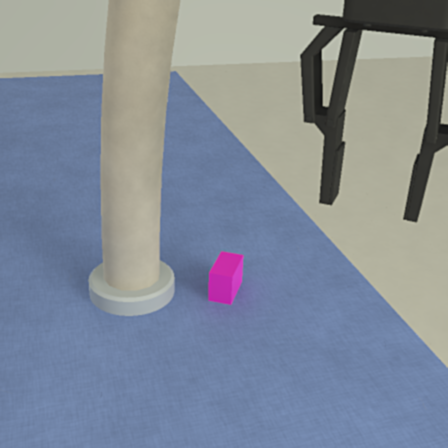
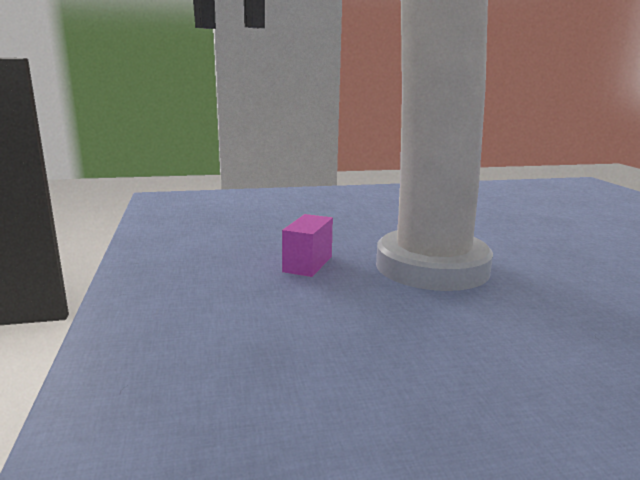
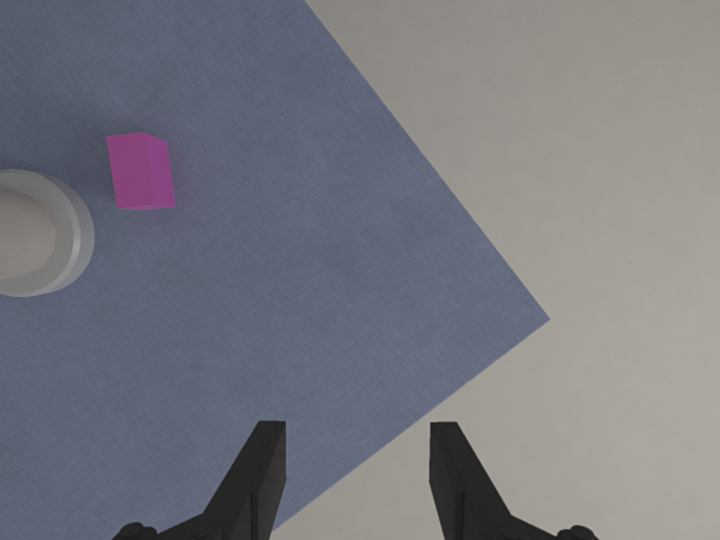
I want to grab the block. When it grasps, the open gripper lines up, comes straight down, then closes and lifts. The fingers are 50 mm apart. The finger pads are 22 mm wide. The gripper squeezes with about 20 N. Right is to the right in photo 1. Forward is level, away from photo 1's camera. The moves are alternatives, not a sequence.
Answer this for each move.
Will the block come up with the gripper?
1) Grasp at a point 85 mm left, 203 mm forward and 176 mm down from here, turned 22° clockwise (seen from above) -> No.
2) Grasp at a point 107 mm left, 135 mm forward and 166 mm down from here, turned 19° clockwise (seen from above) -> No.
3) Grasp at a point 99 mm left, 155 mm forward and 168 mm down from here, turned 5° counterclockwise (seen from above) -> Yes.
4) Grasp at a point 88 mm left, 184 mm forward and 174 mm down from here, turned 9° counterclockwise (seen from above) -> Yes.
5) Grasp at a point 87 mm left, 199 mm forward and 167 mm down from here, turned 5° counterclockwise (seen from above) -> No.
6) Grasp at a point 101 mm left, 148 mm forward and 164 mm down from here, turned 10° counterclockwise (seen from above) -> Yes.
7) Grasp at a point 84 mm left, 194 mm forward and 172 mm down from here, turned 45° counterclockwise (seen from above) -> No.
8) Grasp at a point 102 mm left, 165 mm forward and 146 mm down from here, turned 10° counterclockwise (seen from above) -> No.
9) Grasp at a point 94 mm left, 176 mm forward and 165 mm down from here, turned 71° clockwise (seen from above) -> No.
